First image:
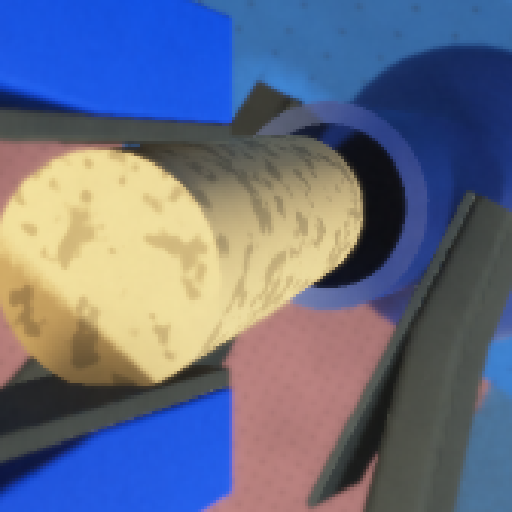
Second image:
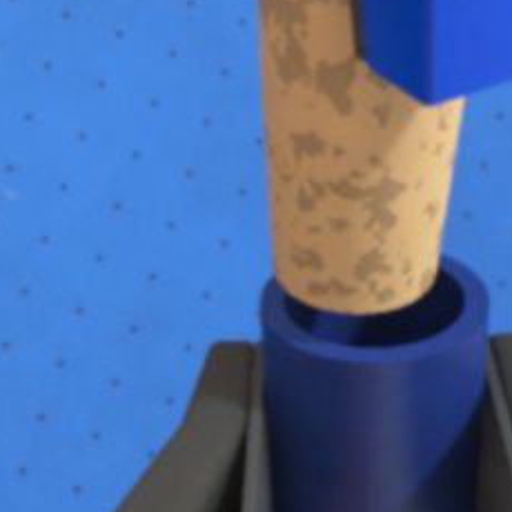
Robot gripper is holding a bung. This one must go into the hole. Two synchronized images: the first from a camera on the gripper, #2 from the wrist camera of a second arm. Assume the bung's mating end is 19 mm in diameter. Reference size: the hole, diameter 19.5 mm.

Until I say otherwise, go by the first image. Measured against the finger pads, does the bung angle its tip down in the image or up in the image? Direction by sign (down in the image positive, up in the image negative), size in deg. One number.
-6
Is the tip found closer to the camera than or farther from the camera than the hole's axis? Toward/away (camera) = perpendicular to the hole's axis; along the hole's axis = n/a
farther
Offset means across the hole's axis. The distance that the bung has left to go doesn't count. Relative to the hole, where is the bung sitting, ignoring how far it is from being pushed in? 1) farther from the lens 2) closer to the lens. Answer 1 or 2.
1
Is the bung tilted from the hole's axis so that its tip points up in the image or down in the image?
up
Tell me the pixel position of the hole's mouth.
[327, 205]
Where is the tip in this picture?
[291, 207]
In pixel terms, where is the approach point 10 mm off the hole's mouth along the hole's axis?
[295, 208]
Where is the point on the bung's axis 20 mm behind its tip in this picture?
[216, 234]
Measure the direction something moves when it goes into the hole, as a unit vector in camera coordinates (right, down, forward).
[0.16, 0.00, 0.99]
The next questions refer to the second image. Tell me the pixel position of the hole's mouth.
[374, 298]
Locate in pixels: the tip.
[354, 264]
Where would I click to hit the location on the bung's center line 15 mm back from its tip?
[360, 134]
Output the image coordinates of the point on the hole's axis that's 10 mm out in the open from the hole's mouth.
[374, 213]
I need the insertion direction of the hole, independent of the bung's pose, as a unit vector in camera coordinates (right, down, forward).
[0.03, 0.78, 0.62]
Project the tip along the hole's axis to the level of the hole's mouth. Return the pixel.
[354, 304]
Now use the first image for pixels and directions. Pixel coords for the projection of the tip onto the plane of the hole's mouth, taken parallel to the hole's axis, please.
[307, 206]
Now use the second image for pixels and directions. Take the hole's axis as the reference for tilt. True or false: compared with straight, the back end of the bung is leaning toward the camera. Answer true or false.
true
